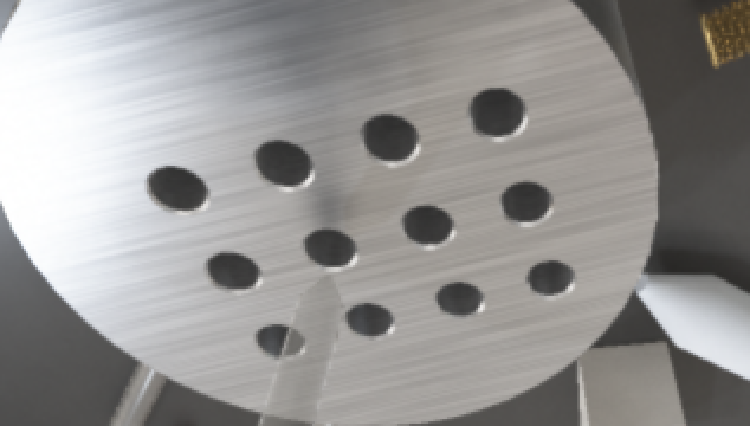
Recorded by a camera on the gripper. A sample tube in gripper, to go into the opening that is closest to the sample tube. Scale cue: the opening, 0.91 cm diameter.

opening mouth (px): (330, 250)
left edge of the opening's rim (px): (304, 247)
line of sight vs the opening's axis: 39.6°
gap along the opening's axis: 7.4 mm
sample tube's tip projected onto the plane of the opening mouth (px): (331, 253)
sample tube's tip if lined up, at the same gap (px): (328, 277)
